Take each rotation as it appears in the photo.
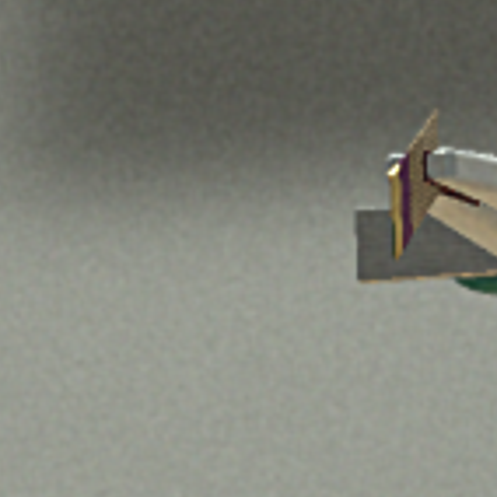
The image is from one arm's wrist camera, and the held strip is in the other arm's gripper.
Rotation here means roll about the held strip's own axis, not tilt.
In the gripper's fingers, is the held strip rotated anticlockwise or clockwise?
Clockwise

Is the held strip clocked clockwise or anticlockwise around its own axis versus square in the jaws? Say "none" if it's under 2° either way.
Clockwise
